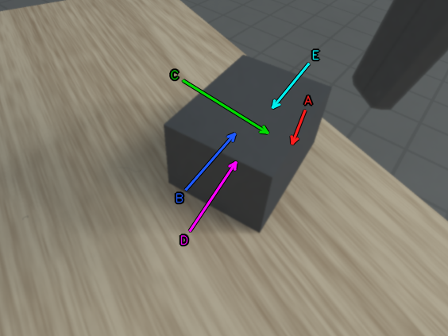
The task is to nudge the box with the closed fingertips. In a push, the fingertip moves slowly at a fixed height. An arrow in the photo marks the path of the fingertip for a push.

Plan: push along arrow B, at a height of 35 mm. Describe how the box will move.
It slides along with almost no turn.
